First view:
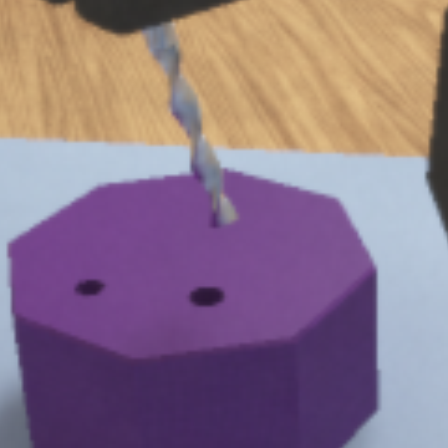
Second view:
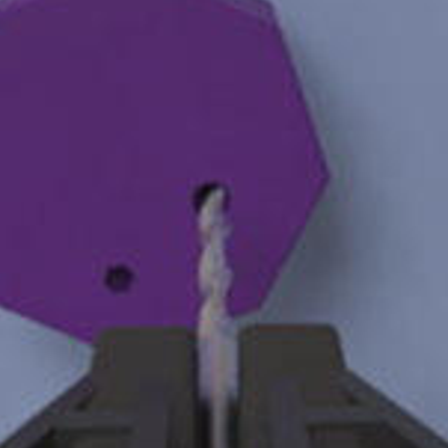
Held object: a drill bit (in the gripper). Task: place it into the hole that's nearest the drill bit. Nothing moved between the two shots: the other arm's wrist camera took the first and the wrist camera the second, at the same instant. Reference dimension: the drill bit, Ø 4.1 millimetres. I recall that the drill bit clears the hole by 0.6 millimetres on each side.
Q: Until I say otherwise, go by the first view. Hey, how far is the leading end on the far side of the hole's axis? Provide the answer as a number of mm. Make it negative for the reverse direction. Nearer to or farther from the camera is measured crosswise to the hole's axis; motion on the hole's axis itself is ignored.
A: 1.6
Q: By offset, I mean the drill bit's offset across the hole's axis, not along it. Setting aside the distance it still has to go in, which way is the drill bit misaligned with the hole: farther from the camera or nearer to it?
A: Farther
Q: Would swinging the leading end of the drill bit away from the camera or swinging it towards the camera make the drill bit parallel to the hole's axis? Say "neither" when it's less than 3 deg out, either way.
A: towards
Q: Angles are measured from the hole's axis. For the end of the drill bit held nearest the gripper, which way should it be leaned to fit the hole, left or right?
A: right
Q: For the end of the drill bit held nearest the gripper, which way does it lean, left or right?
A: left
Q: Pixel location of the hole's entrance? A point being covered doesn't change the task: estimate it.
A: (206, 296)
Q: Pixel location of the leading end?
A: (224, 221)
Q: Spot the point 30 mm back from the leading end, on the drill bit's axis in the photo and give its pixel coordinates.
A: (163, 44)
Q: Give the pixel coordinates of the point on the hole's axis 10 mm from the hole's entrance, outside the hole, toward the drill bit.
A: (202, 236)
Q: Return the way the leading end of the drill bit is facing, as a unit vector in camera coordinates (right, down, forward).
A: [0.28, 0.77, 0.57]
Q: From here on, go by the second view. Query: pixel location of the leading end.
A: (214, 200)
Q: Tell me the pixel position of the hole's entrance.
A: (211, 200)
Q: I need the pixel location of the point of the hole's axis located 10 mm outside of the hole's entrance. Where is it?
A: (211, 223)
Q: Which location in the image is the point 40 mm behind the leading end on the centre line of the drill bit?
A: (218, 407)
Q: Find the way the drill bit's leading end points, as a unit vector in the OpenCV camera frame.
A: [-0.04, -0.72, 0.69]
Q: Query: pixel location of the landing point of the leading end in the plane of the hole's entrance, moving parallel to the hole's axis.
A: (214, 175)
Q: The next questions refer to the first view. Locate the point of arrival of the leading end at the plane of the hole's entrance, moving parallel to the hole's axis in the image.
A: (228, 289)
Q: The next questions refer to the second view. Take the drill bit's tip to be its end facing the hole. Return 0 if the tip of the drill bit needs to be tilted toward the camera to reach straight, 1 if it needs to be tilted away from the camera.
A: 1
